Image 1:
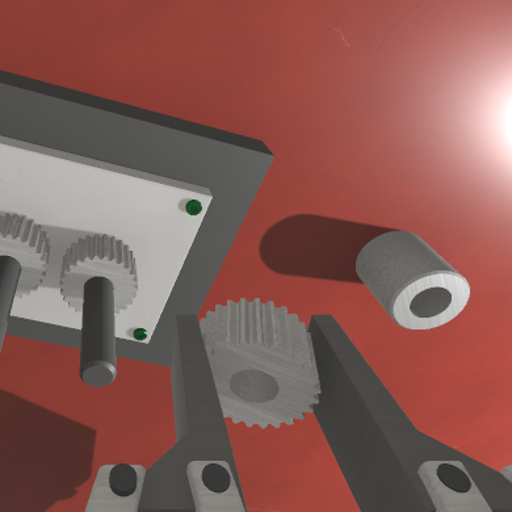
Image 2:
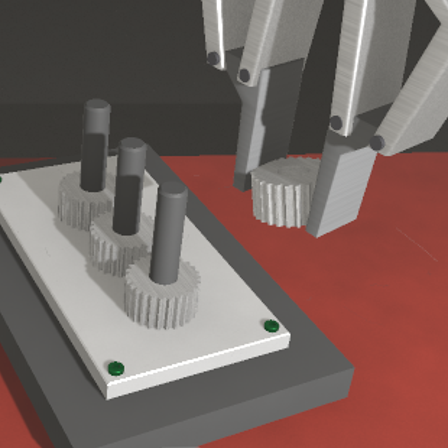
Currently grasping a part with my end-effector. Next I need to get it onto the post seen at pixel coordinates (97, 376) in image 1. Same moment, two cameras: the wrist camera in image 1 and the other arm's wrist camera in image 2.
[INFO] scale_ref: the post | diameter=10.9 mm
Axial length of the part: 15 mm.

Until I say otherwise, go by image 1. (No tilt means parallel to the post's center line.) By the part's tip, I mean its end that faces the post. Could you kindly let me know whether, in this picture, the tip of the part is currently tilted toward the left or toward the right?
The tip is tilted toward the right.
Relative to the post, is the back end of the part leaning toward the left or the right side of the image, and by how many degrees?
Toward the left side, 14 degrees
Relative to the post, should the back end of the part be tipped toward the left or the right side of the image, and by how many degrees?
Toward the right side, 14 degrees
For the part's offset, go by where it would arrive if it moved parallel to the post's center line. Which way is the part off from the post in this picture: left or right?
right
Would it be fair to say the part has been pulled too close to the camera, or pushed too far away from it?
pulled
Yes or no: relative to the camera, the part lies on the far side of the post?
No
